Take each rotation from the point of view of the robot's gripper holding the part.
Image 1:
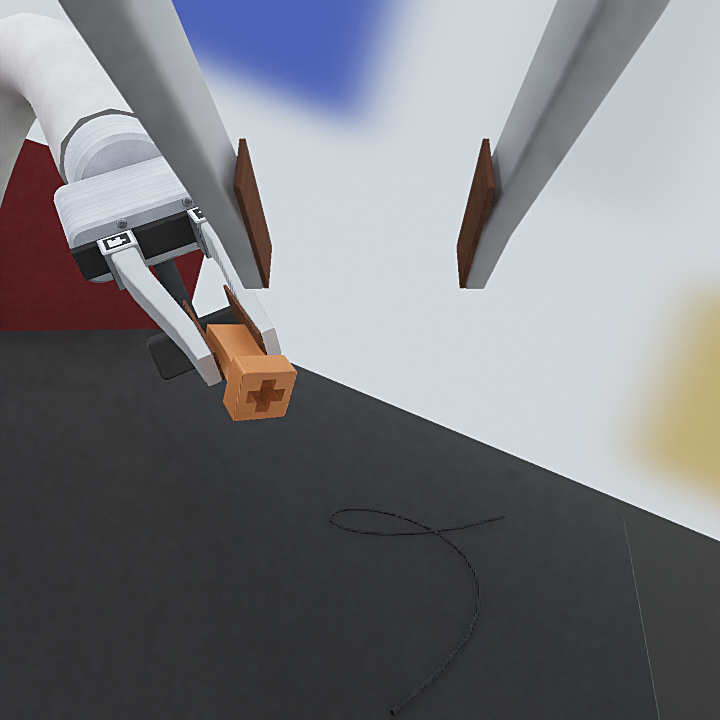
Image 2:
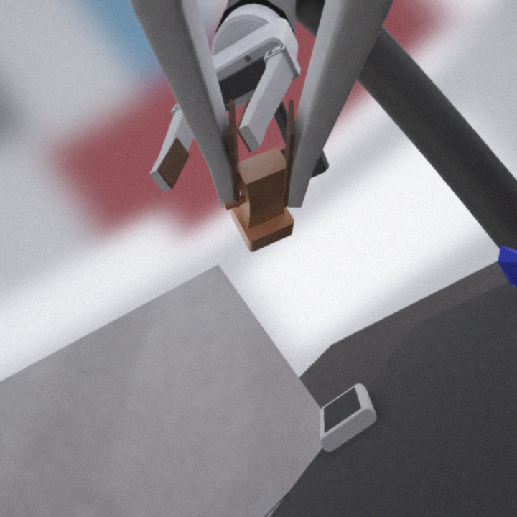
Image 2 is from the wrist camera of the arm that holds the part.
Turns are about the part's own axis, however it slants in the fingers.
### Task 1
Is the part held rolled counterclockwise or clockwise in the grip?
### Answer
Counterclockwise
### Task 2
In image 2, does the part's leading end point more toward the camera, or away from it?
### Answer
Away
